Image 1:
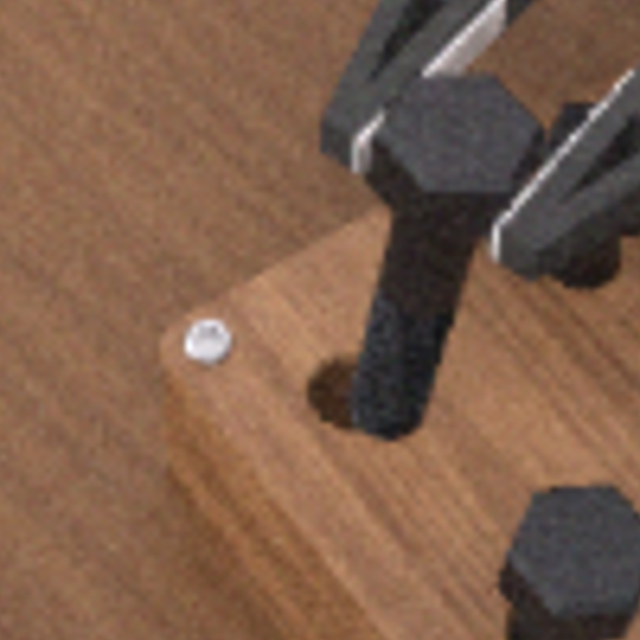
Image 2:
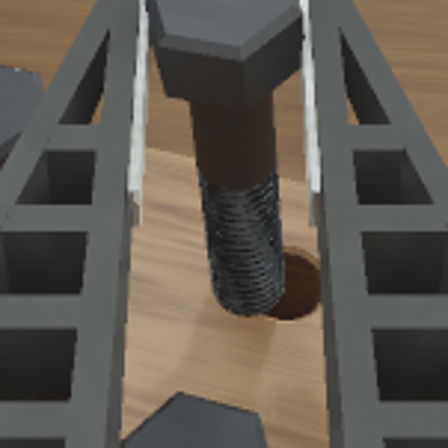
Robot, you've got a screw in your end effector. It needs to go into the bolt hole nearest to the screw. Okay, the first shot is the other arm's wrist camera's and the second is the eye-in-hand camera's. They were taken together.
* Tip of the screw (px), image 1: (386, 408)
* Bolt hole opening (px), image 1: (351, 392)
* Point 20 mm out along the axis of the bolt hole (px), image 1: (362, 304)
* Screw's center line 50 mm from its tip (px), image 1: (451, 167)
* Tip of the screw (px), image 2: (248, 285)
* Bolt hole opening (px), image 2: (284, 282)
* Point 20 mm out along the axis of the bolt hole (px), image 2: (287, 191)
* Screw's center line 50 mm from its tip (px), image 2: (225, 36)
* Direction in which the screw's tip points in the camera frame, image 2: [0.06, 0.74, 0.67]
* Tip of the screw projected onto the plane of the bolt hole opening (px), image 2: (248, 287)
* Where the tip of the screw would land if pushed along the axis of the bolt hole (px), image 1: (385, 410)
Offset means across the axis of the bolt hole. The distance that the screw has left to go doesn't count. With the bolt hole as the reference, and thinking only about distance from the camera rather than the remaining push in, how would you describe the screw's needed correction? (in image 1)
Further from the camera
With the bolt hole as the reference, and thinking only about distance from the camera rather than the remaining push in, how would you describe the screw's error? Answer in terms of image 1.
Closer to the camera than the target
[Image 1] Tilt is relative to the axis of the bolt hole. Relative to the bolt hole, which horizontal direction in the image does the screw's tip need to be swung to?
Right
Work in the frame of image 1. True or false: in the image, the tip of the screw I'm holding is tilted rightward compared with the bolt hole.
False
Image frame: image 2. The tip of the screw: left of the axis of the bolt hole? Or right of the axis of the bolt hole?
Left
